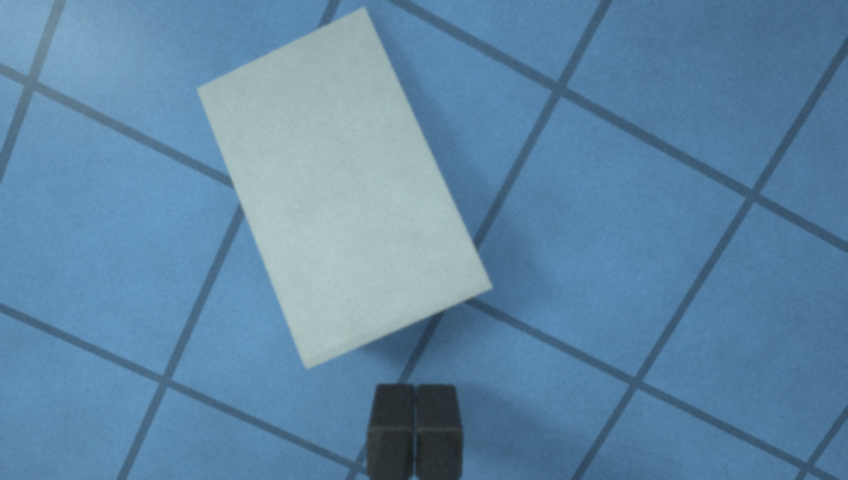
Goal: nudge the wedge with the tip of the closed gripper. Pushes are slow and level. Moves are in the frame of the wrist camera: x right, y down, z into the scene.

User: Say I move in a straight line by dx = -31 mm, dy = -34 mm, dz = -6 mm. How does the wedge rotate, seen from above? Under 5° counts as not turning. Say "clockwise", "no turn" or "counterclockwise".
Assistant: clockwise
